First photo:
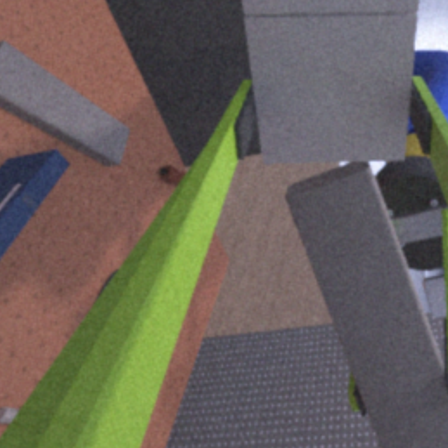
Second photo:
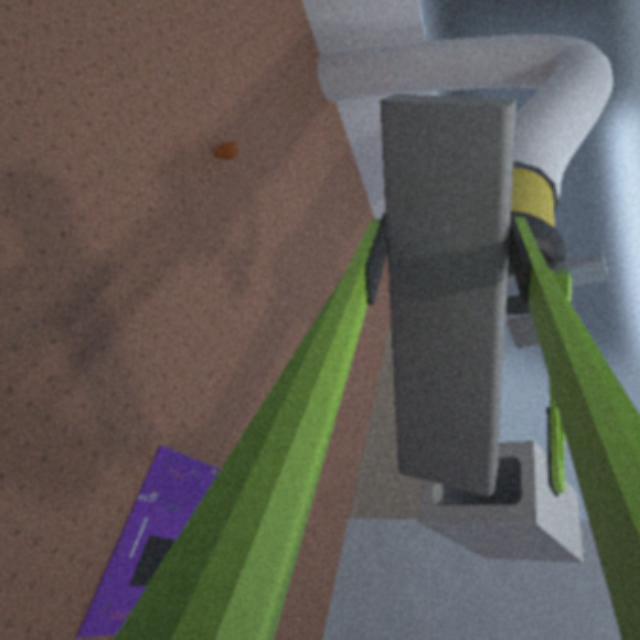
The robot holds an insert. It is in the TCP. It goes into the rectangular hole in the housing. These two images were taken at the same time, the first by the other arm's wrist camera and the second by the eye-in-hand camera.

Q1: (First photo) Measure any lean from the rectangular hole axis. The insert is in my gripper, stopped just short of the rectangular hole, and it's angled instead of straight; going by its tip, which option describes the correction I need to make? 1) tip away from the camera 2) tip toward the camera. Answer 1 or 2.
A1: 2
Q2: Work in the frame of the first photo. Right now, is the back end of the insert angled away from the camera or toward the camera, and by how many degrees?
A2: Toward the camera, 25 degrees
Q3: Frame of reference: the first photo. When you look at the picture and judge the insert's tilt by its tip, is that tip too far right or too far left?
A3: The tip is too far left.
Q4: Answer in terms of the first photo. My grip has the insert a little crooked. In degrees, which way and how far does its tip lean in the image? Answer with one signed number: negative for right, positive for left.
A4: 19°
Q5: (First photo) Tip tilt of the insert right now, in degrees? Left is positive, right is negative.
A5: +19°
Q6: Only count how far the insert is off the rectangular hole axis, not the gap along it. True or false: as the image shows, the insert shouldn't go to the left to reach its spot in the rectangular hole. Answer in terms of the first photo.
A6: True
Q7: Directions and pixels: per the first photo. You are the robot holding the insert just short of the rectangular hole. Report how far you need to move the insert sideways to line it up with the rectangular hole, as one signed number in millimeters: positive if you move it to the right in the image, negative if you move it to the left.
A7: +2.8 mm
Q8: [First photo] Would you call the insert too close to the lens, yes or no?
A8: No
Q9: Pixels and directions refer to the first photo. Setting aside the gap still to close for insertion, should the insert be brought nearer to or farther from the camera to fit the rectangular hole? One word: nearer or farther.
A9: nearer
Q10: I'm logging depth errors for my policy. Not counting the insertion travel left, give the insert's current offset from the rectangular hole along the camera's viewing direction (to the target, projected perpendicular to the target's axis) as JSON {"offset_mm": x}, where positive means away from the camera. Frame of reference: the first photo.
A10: {"offset_mm": 1.1}
